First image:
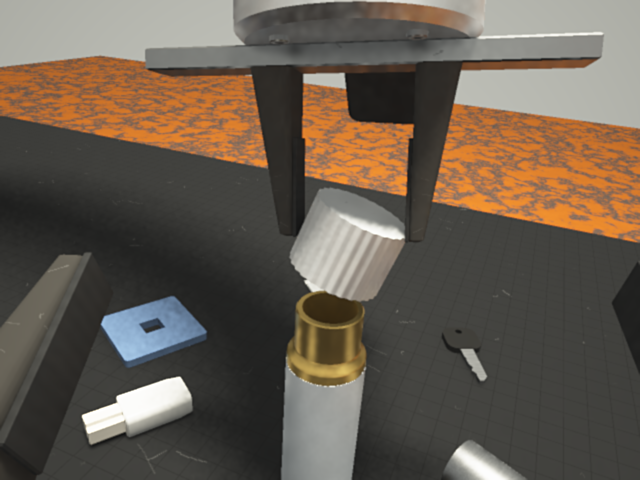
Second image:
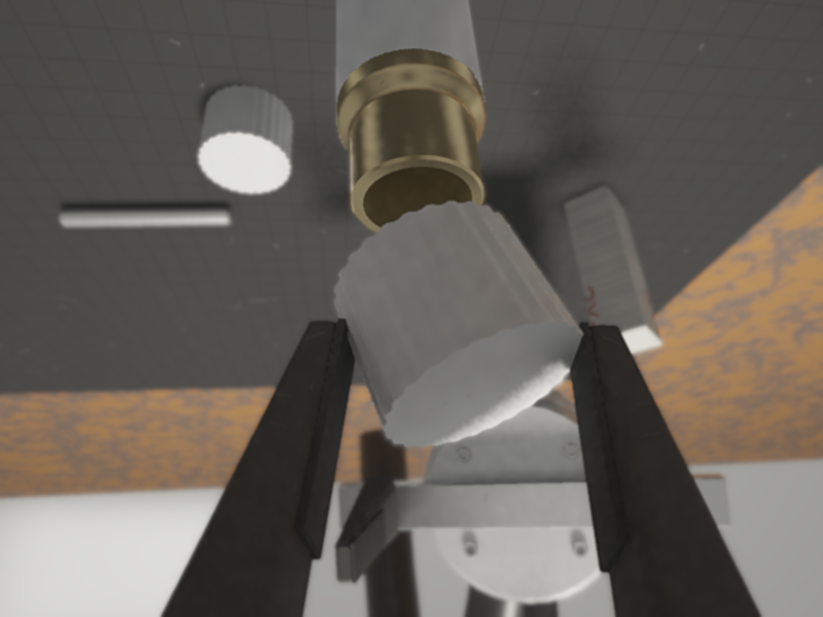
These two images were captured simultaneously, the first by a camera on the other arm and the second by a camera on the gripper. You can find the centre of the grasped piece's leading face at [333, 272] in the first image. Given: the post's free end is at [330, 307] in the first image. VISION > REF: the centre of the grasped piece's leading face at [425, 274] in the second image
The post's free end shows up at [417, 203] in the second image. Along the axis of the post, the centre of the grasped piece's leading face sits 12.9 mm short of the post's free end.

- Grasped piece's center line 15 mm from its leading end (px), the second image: [468, 355]
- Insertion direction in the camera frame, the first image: [-0.06, 0.90, 0.44]
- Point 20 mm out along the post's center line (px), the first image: [335, 249]
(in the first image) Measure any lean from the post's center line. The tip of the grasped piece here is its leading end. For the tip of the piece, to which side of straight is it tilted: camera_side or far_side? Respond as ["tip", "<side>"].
["tip", "camera_side"]
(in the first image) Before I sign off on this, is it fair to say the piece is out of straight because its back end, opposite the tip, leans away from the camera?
Yes
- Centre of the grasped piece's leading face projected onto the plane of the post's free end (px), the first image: [330, 308]
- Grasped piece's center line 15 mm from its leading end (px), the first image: [355, 229]
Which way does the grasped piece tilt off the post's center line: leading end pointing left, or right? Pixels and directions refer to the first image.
Left
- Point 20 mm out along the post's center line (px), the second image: [426, 316]
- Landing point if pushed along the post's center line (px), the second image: [419, 205]
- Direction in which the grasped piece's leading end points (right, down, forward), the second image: [-0.38, -0.75, 0.54]
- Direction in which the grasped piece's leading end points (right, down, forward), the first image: [-0.40, 0.84, 0.37]
